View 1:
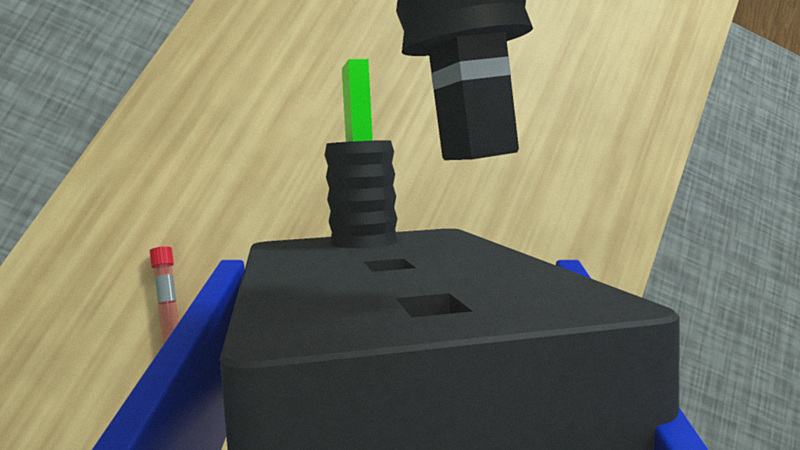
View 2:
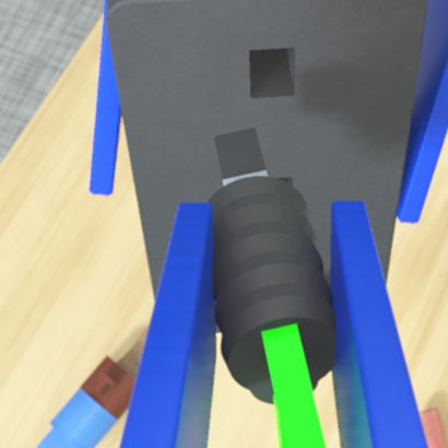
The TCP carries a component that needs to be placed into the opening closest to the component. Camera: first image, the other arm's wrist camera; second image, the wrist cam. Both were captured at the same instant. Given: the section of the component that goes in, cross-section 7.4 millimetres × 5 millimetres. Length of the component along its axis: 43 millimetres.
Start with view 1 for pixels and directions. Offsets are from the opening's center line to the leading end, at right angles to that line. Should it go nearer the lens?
Yes

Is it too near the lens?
No

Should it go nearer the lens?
Yes

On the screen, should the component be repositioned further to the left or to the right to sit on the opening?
It should be repositioned further to the left.

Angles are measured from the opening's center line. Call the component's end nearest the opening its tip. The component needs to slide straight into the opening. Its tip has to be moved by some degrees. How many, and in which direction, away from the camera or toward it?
2 degrees, toward the camera.

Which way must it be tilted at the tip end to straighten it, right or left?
left

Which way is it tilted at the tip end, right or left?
right
